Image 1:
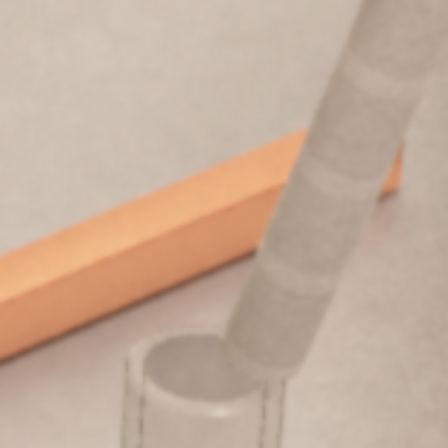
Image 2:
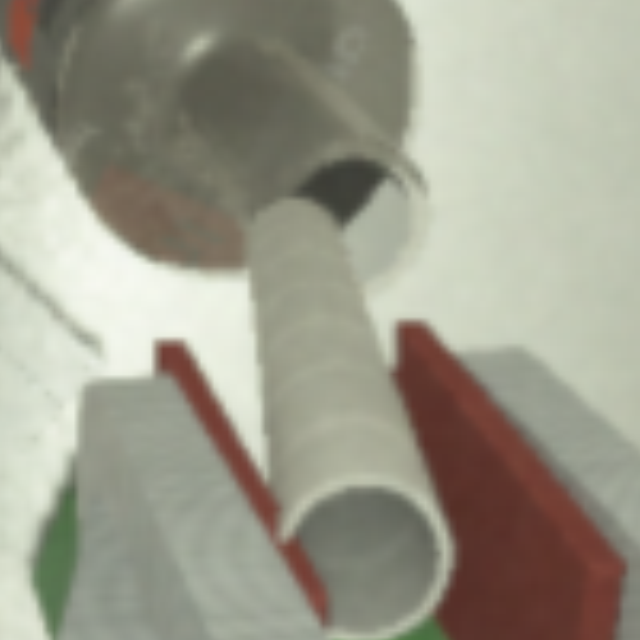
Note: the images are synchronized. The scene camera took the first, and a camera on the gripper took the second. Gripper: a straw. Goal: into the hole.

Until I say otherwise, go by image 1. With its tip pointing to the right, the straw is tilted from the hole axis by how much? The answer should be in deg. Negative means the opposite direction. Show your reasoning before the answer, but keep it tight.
Tip at (262, 350)
30 mm back along its center line: (366, 108)
If it were straight, that would be at (284, 60)
The difference has a component of 84.4 px to the right
At about 11.91 px/mm, that's 84.4 / 11.91 = 7.1 mm
Its rear end leans asin(7.1 / 30) = 14° that way, so its tip points to the left
Final answer: -14
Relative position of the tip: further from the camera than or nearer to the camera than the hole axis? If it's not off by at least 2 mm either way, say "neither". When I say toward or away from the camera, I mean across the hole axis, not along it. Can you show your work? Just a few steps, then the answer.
Image 1: tip at (262, 350), hole at (205, 367)
Image 2: tip at (294, 246), hole at (348, 223)
Let g be the gap along the axis, d the offset away from image 1's camera, and s the offset to the right in image 1
s ≈ 4.9 mm
In image 1 it looks 1.8 mm out along the axis: 0.83 g + 0.56 d = 1.8
In image 2 it looks -4.5 mm across the axis (right is positive): -0.69 d - 0.73 s = -4.5
Solving: g = 1.3 mm, d = 1.3 mm
Final answer: neither
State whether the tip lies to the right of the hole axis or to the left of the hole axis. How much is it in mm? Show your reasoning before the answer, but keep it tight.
Tip at (262, 350), hole at (205, 367)
Gap along the axis ≈ 1.3 mm
Pushed straight in, it lands at (261, 362)
Its miss has a component of 54.9 px to the right
Scale that way ≈ 11.26 px/mm
Offset = 54.9 / 11.26 = 4.9 mm
Final answer: Right, 4.9 mm
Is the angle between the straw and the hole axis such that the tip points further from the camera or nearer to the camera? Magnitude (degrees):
Further, 10°
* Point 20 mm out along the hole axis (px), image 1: (219, 177)
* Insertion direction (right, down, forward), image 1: [0.03, 0.85, 0.53]
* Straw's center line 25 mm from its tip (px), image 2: (308, 308)
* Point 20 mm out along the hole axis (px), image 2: (427, 314)
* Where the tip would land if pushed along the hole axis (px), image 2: (289, 241)
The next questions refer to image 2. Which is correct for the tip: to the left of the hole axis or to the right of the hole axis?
Left
